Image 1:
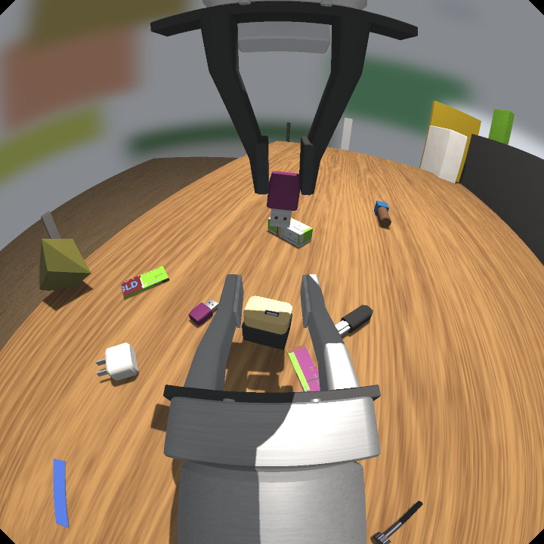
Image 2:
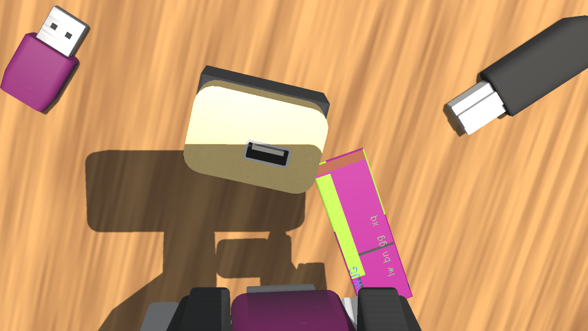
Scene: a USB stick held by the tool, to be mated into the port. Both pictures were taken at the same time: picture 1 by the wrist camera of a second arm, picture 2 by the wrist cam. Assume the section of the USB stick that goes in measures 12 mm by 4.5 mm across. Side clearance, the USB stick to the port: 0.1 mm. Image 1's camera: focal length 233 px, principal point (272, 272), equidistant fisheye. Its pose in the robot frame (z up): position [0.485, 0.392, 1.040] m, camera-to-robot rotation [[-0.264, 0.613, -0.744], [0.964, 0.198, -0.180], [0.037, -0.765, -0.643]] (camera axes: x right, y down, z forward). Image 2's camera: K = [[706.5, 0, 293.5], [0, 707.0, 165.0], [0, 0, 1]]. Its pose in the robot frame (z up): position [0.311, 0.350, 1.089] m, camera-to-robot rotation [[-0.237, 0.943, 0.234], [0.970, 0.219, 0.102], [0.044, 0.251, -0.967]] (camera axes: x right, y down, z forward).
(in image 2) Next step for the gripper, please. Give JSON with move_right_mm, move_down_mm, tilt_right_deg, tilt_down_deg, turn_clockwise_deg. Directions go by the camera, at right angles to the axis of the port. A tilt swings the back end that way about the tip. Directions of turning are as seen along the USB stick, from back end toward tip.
{"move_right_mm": -1.6, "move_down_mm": -4.9, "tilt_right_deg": -3, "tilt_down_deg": 6, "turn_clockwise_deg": 14}
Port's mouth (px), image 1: (271, 313)
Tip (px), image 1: (279, 225)
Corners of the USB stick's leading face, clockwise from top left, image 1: (269, 223), (289, 225), (289, 228), (269, 226)
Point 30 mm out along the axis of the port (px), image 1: (273, 288)
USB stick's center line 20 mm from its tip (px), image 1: (283, 194)
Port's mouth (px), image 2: (267, 154)
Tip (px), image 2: (280, 296)
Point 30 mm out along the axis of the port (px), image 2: (268, 181)
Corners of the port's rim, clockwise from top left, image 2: (248, 141), (289, 151), (285, 166), (245, 157)
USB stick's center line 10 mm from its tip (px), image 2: (285, 316)
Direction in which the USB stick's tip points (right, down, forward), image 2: [-0.10, -0.15, 0.98]
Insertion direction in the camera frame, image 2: [-0.04, -0.25, 0.97]
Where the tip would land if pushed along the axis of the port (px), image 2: (272, 169)
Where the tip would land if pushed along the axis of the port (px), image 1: (273, 318)
